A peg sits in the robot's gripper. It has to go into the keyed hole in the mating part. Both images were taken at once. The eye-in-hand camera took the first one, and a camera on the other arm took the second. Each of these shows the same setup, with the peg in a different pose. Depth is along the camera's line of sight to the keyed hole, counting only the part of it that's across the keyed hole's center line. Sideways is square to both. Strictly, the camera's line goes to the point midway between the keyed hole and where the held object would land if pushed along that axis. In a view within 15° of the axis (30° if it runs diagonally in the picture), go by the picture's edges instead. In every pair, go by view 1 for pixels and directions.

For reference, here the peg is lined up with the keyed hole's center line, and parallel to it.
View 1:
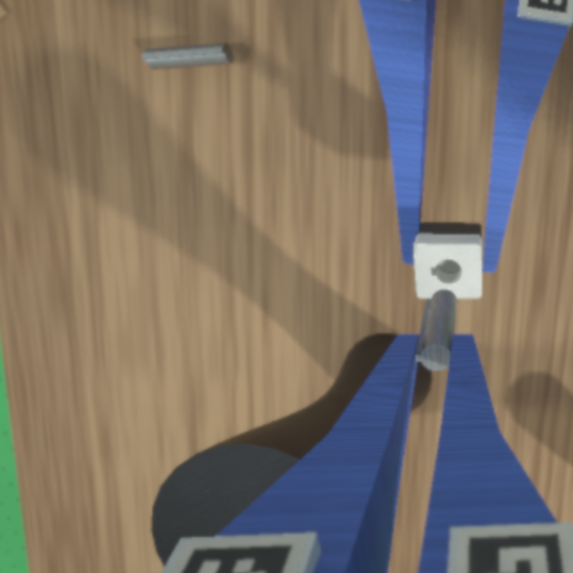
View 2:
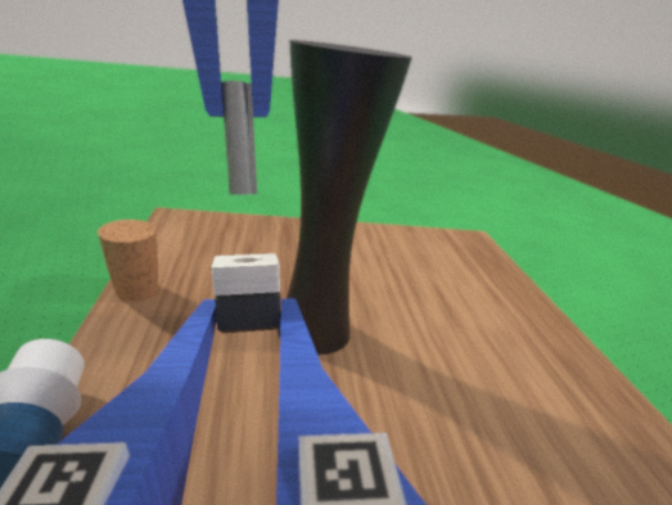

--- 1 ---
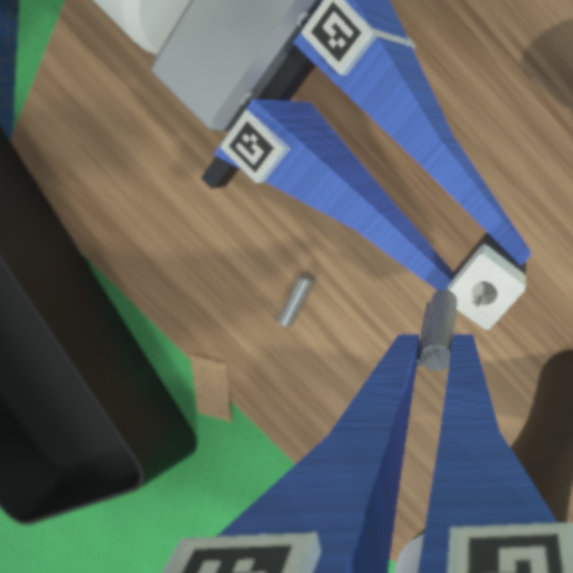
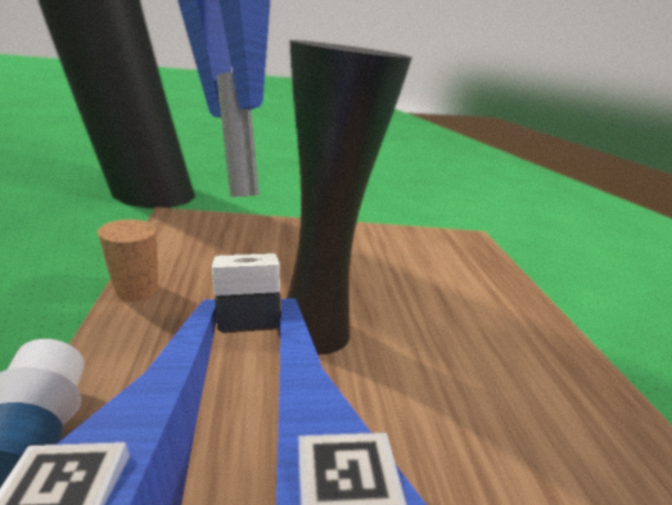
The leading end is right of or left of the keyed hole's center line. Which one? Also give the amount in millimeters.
12 mm left
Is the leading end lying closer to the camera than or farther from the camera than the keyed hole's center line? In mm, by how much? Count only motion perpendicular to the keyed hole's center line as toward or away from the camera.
4 mm closer
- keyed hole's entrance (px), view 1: (484, 293)
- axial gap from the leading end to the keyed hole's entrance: 23 mm

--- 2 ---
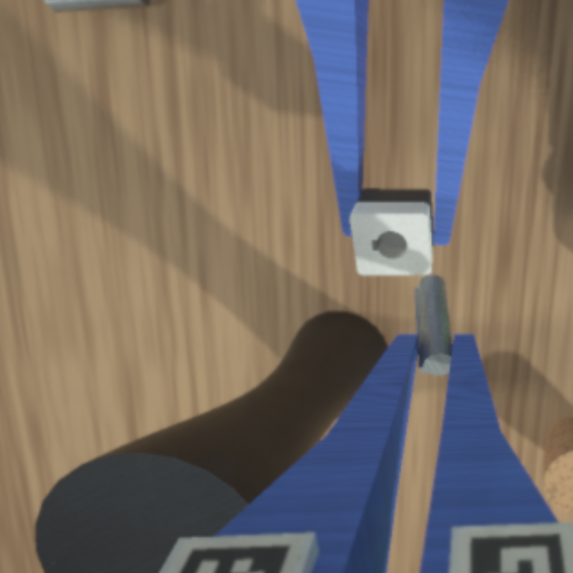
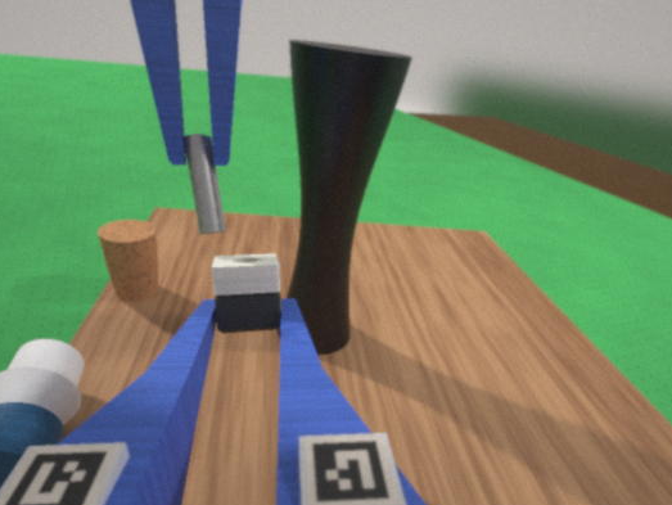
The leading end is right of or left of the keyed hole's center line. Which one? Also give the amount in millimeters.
14 mm right
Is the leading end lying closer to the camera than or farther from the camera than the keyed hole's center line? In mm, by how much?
6 mm farther
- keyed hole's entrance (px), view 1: (391, 245)
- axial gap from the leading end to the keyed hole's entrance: 9 mm

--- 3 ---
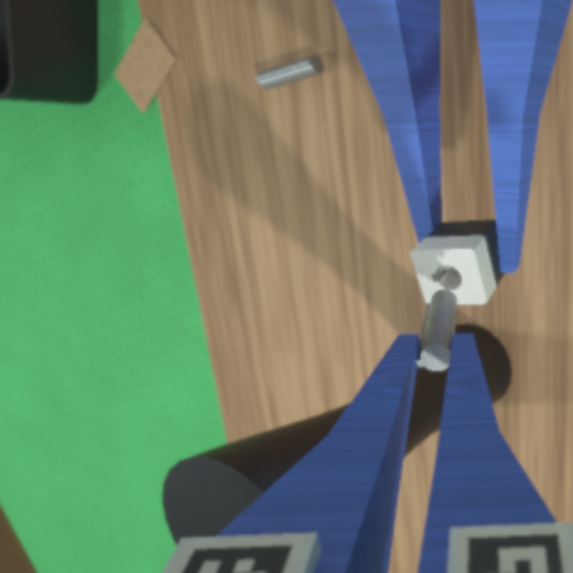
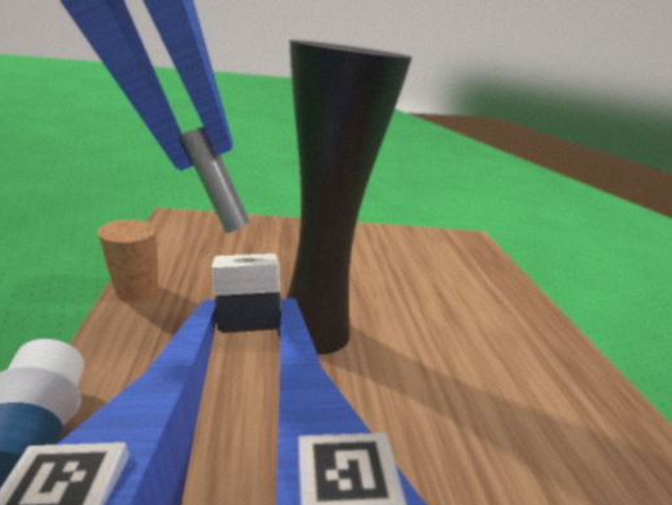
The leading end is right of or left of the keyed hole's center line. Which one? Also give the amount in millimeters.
3 mm right
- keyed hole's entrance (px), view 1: (448, 277)
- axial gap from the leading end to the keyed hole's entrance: 11 mm

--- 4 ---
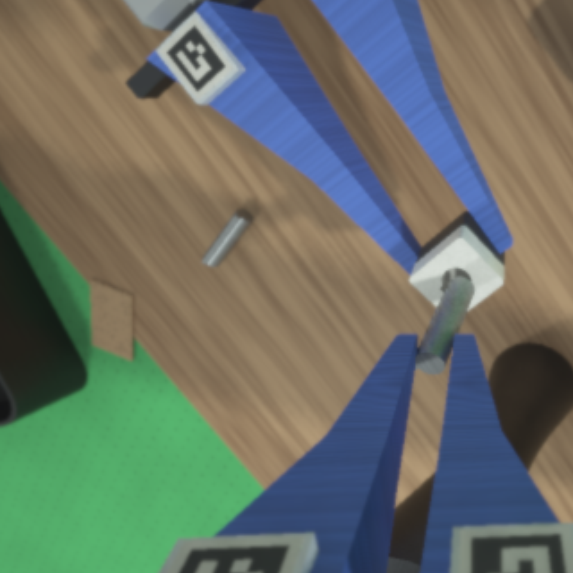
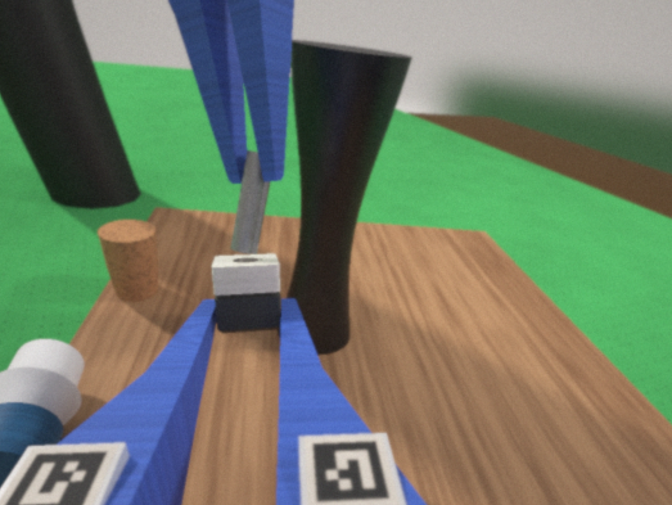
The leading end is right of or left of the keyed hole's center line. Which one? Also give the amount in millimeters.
2 mm right
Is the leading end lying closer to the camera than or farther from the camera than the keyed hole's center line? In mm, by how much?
0 mm
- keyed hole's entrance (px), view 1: (456, 281)
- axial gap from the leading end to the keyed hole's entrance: 3 mm
